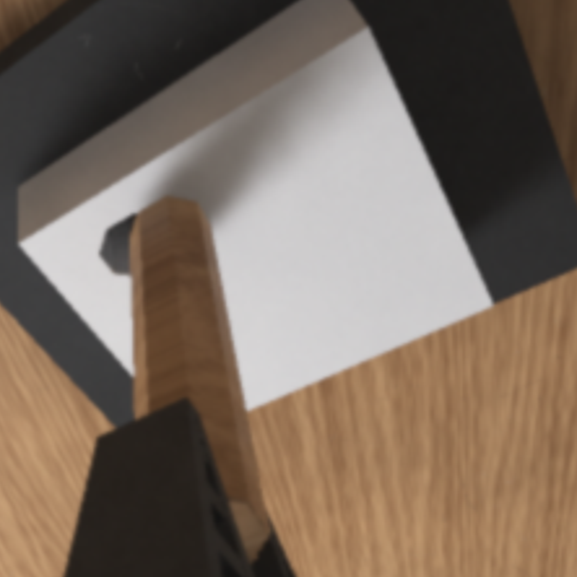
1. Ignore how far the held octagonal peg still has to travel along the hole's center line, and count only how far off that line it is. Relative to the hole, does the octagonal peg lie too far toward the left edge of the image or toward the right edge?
It lies too far toward the right edge.

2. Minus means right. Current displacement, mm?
-7.1 mm

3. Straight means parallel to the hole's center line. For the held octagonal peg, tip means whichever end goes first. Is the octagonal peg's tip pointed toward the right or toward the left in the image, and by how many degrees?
Toward the right, 2.9°

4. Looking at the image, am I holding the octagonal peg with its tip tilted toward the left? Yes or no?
No

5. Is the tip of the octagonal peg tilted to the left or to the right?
The tip is tilted to the right.

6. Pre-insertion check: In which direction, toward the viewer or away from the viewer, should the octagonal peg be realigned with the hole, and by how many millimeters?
Away from the viewer, 2.9 mm

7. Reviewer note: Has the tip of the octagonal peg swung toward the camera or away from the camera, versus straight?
The tip has swung 8.7° away from the camera.
